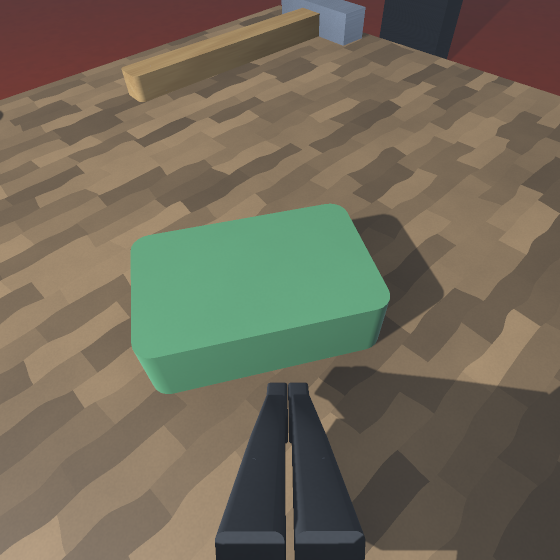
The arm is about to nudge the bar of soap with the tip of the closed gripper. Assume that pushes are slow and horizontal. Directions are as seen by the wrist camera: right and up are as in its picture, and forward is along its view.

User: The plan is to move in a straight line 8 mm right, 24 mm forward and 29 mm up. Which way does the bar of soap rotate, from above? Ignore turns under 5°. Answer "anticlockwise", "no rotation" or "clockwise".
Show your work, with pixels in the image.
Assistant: The push goes from [287, 394] to [307, 301].
In the image, it goes mostly up.
The center of mass is at [255, 291]. Projected to the push's height, it's at [254, 285].
The push's line passes right of the center of mass.
Pushing up, right of the center of mass, turns it counterclockwise.
Answer: anticlockwise

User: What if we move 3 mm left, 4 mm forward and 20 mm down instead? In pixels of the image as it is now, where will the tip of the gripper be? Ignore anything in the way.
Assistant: [278, 452]

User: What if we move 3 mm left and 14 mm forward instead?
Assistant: [278, 384]
